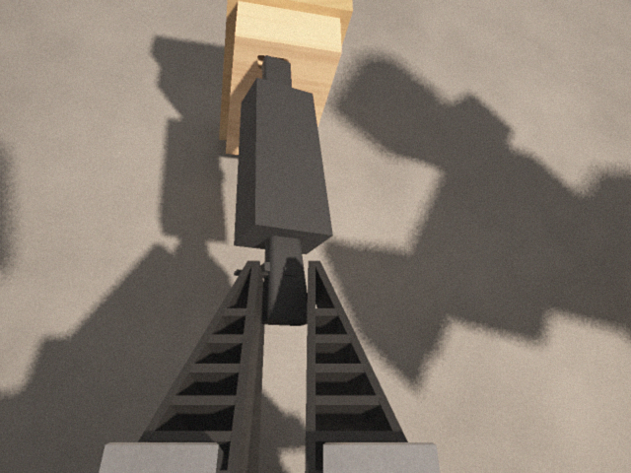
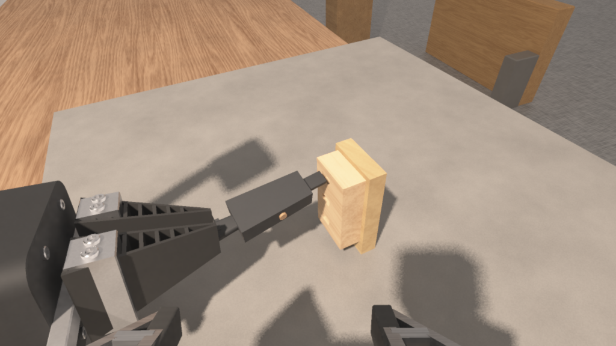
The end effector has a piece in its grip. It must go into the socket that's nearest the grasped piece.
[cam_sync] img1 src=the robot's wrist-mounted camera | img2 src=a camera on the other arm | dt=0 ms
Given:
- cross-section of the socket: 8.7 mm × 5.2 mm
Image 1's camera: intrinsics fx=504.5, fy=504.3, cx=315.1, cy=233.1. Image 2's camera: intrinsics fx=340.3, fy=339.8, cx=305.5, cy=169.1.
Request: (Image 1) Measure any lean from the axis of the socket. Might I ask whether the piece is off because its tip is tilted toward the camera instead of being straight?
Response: Yes
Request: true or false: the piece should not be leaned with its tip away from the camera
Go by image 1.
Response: false
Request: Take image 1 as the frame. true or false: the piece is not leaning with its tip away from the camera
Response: true
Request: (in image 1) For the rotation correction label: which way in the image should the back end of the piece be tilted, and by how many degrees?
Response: Left, 3.7°
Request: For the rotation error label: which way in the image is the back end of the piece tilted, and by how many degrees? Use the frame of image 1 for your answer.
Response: Right, 3.7°
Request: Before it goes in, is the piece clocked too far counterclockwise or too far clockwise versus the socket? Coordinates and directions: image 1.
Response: clockwise
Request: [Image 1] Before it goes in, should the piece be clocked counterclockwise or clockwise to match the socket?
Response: counterclockwise
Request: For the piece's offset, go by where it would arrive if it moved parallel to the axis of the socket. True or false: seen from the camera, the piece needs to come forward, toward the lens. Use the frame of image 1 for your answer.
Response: False
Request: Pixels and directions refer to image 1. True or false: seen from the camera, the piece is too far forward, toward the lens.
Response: True
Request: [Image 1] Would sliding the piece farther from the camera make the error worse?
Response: No
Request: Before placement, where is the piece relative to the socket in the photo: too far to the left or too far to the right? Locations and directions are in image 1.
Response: It's too far to the right.
